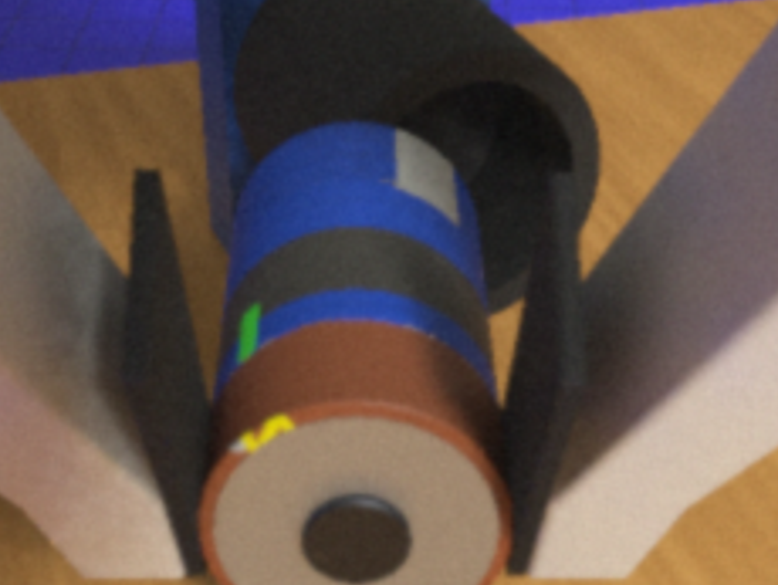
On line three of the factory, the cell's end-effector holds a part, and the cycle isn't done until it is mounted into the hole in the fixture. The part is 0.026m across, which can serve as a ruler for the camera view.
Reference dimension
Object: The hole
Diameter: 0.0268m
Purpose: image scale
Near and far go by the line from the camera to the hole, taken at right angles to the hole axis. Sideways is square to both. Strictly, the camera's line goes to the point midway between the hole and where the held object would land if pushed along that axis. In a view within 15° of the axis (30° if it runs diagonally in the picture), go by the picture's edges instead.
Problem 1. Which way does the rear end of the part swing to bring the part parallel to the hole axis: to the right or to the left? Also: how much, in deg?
16° right
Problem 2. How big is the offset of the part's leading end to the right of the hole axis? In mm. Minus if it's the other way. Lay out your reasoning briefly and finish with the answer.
Tip at (356, 237), hole at (467, 197)
Gap along the axis ≈ 6.0 mm
Pushed straight in, it lands at (336, 212)
Its miss has a component of 109.5 px to the left
Scale that way ≈ 9.1 px/mm
Offset = 109.5 / 9.1 = 12.0 mm
Final answer: -12.0
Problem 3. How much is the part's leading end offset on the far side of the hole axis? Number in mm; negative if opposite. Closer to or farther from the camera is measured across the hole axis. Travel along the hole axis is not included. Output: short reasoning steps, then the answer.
Tip at (356, 237), hole at (467, 197)
Gap along the axis ≈ 6.0 mm
Pushed straight in, it lands at (336, 212)
Its miss has a component of 77.0 px nearer to the camera
Scale that way ≈ 7.56 px/mm
Offset = 77.0 / 7.56 = 10.2 mm
Final answer: -10.2
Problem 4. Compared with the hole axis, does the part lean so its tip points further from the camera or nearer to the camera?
further
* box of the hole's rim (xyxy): [358, 80, 573, 303]
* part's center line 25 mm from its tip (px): (356, 366)
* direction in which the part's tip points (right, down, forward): [-0.03, -0.68, 0.74]
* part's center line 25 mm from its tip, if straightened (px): (447, 356)
